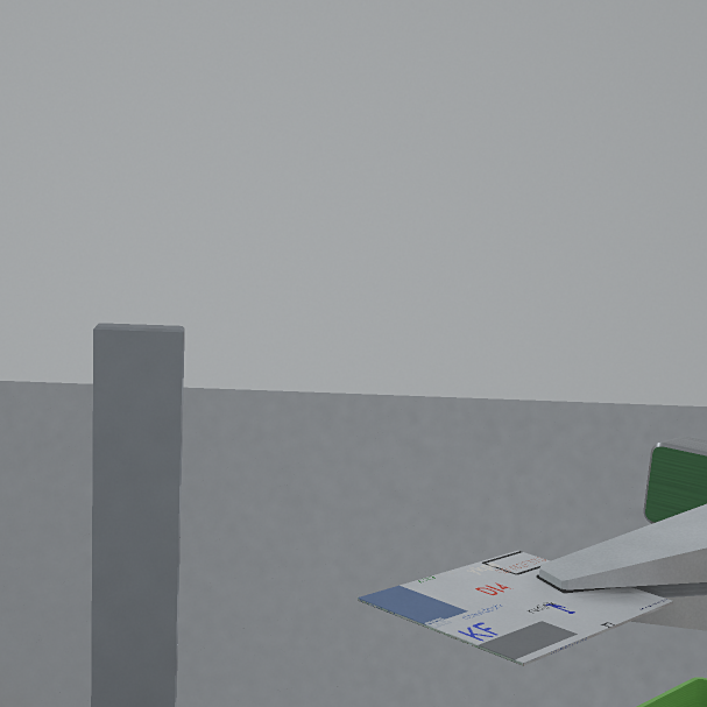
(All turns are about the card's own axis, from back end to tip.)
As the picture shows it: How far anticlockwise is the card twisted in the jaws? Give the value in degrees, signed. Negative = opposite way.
-2
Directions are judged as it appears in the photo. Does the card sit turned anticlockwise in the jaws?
no
